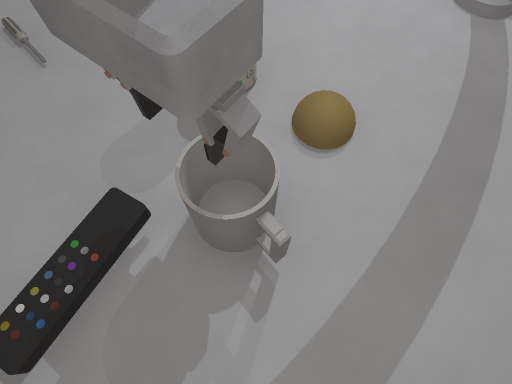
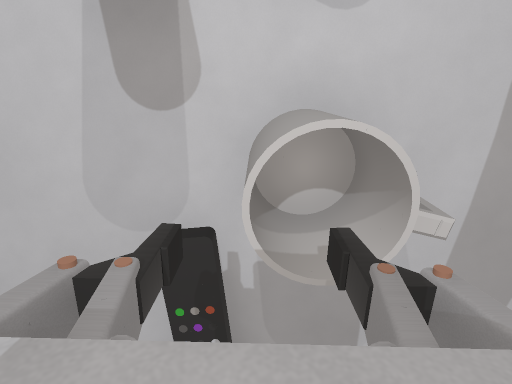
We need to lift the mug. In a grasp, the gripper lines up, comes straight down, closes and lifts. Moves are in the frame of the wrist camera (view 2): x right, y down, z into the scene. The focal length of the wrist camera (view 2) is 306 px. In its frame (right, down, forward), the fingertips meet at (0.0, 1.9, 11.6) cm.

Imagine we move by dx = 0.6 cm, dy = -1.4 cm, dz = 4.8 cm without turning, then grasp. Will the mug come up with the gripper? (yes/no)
yes

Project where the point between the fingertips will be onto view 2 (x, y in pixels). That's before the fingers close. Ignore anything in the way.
(267, 201)
